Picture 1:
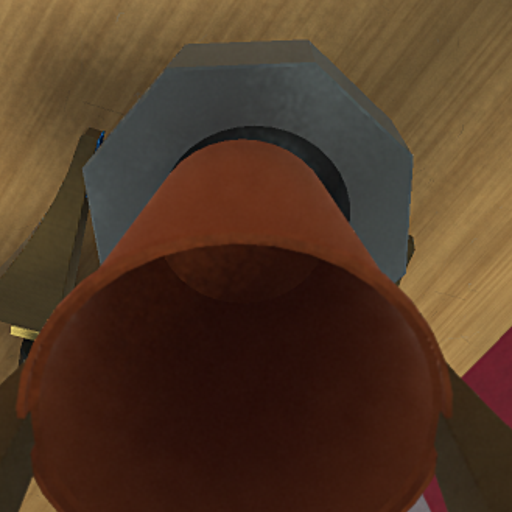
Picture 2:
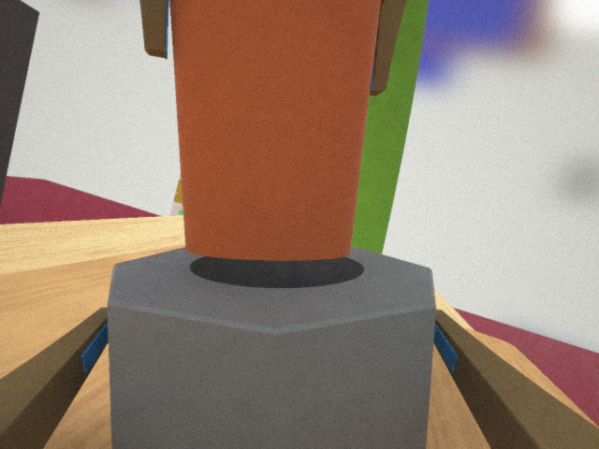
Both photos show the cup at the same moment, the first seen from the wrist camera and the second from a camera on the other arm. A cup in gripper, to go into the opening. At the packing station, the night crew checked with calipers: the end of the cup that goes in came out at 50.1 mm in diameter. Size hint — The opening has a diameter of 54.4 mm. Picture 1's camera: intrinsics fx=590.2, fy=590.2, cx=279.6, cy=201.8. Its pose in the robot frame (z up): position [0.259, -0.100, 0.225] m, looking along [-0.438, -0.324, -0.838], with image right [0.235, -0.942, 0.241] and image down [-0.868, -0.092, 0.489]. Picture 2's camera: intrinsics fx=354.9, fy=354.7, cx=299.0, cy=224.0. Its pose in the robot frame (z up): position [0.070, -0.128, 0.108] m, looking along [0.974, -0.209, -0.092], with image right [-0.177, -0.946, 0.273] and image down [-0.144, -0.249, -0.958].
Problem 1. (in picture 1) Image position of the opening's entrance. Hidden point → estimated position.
(255, 216)
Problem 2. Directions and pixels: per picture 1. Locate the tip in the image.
(243, 226)
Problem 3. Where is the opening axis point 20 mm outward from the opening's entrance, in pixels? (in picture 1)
(253, 251)
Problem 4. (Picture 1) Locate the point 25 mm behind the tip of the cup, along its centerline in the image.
(242, 267)
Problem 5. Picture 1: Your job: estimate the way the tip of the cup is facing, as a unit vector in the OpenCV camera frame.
[-0.05, -0.35, 0.93]
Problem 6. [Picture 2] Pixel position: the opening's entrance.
(278, 263)
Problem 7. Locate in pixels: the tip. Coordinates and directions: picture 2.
(269, 250)
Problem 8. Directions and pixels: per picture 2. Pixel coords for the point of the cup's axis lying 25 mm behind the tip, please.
(271, 169)
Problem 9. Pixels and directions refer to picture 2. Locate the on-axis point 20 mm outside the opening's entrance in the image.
(279, 201)
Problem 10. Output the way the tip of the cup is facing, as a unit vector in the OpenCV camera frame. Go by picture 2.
[-0.03, 1.00, 0.02]
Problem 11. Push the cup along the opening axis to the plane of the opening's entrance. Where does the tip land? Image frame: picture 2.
(269, 264)
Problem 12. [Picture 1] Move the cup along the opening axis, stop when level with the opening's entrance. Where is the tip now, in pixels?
(244, 218)
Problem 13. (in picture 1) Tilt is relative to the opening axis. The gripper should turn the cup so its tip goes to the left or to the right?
So the tip goes to the right.
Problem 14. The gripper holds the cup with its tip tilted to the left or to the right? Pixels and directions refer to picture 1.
The tip is tilted to the left.
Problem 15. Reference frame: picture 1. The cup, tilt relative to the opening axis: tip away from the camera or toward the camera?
away
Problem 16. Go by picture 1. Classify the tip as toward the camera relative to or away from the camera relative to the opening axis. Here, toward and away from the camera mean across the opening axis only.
away
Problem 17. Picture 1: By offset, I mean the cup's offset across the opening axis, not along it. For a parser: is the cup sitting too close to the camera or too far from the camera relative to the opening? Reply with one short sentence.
It is too far from the camera.
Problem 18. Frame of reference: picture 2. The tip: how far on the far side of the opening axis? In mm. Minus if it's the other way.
-2
